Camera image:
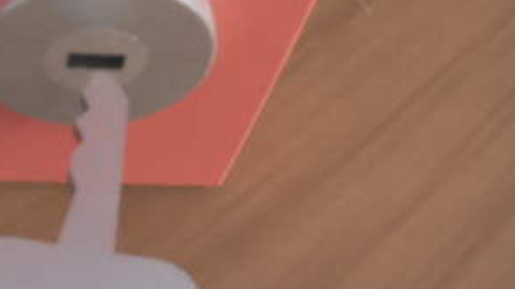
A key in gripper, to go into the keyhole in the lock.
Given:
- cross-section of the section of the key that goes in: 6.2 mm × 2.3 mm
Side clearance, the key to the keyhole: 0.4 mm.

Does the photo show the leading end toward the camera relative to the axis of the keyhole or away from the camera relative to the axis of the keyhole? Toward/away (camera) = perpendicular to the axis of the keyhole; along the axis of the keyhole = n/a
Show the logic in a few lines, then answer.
Leading end at (101, 79), keyhole at (95, 61)
Gap along the axis ≈ 4.4 mm
Pushed straight in, it lands at (99, 48)
Its miss has a component of 12.8 px toward the camera
Scale that way ≈ 5.17 px/mm
Offset = 12.8 / 5.17 = 2.5 mm
=> toward
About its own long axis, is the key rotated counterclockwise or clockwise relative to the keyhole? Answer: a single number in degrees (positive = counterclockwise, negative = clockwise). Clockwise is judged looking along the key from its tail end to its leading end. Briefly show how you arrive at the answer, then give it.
Across its leading end, its midline runs from (93, 78) to (109, 80)
Matched to the keyhole, that would run from (93, 77) to (109, 80)
So it's rolled about 1° counterclockwise
=> 1
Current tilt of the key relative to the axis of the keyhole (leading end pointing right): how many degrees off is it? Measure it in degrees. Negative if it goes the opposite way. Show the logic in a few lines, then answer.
Leading end at (101, 79)
20 mm back along its center line: (83, 237)
If it were straight, that would be at (114, 239)
The difference has a component of 30.4 px left
At about 9.84 px/mm, that's 30.4 / 9.84 = 3.1 mm
Its tail end leans asin(3.1 / 20) = 9° that way, so its leading end points right
=> 9
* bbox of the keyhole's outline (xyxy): [65, 52, 126, 70]
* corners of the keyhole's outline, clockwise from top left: (68, 52), (126, 54), (122, 70), (65, 67)
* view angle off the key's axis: 53°
